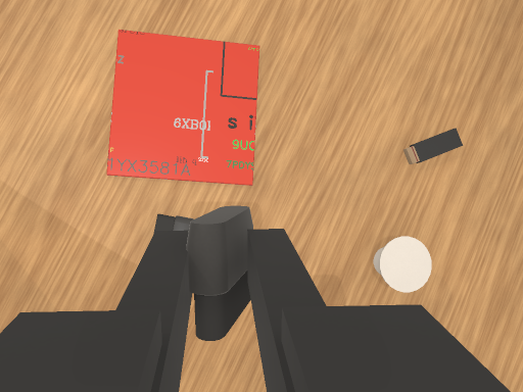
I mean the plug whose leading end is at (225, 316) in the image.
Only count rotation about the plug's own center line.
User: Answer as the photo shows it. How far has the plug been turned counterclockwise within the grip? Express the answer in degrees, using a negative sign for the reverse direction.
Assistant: -19
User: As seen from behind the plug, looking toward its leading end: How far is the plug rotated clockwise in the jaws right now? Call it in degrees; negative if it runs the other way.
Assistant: +19
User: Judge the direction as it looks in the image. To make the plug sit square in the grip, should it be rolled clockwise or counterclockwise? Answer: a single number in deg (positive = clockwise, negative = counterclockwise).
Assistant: -19
